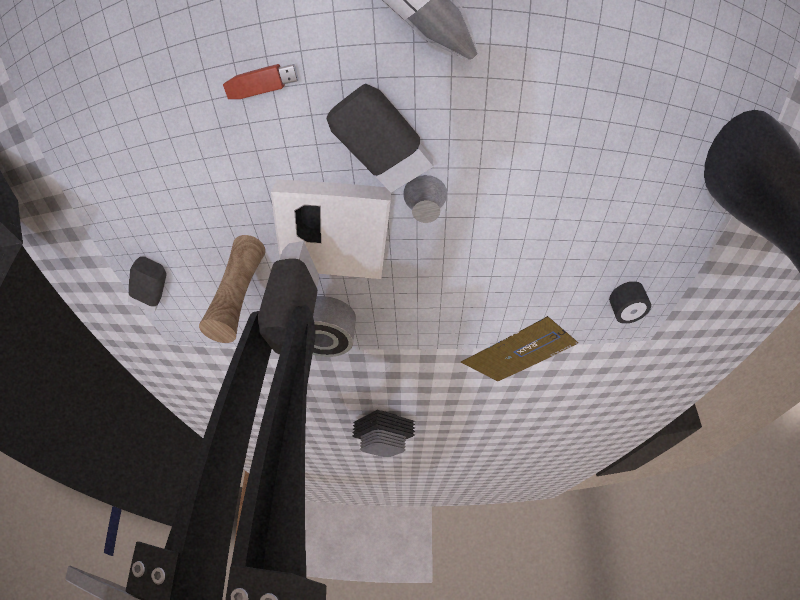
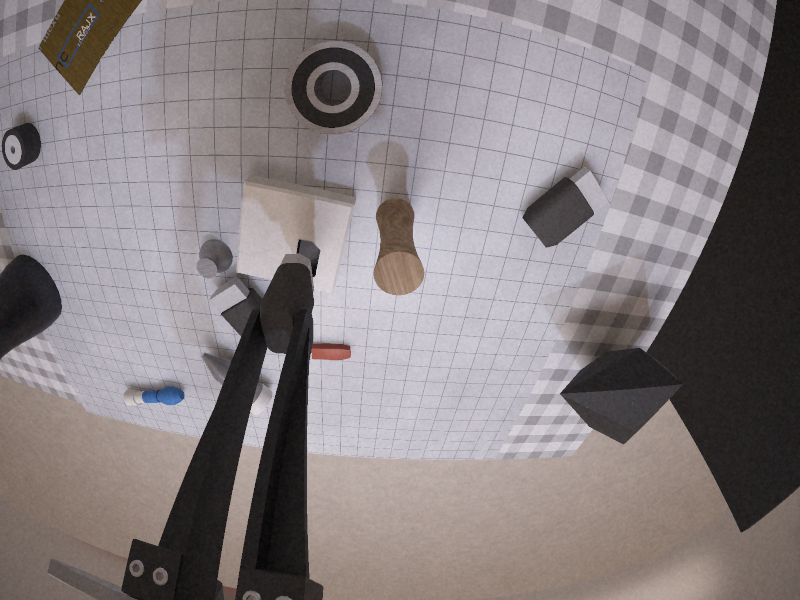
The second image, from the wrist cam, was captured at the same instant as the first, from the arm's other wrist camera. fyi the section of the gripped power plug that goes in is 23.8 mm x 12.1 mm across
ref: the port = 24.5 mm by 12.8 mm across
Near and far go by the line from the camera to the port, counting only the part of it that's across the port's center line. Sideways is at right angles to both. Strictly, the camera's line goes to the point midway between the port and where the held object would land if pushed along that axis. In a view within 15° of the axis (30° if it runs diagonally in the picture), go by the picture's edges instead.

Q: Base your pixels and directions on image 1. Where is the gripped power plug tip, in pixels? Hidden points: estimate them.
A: (300, 260)
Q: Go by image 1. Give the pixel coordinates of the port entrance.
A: (308, 224)
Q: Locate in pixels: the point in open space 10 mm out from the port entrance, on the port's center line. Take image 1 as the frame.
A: (304, 237)
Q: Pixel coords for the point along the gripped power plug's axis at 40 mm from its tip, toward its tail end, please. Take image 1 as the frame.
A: (284, 329)
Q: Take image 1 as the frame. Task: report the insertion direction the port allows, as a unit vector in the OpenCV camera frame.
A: [0.01, -0.77, 0.64]
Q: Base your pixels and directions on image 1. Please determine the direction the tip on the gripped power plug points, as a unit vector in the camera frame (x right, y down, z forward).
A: [0.00, -0.78, 0.63]
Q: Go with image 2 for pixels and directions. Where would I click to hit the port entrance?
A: (306, 261)
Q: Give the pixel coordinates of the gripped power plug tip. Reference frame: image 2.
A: (300, 274)
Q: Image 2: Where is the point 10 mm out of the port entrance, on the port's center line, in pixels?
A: (303, 270)
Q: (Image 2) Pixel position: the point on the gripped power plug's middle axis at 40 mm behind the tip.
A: (282, 324)
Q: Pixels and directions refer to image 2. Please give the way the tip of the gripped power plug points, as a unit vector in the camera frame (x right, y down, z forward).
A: [-0.03, -0.55, 0.83]
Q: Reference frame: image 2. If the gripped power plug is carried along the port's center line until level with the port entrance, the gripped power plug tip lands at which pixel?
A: (307, 254)
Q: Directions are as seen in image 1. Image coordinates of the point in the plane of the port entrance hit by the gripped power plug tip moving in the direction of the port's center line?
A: (308, 230)
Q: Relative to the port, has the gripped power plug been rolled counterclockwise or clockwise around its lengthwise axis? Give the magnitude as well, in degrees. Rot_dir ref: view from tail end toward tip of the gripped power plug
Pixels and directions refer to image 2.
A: counterclockwise, 15.7 deg
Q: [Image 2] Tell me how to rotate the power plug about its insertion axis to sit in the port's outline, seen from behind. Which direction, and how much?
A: Clockwise, 15.7 degrees
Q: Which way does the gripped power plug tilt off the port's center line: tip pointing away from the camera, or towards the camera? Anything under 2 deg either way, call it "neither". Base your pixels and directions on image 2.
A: neither
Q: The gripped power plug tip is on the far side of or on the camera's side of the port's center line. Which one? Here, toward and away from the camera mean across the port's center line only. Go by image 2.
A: camera's side
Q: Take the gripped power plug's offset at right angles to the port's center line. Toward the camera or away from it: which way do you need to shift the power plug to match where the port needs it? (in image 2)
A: Away
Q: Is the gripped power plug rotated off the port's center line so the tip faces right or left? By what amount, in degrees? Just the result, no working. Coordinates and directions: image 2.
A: right, 0.9 deg
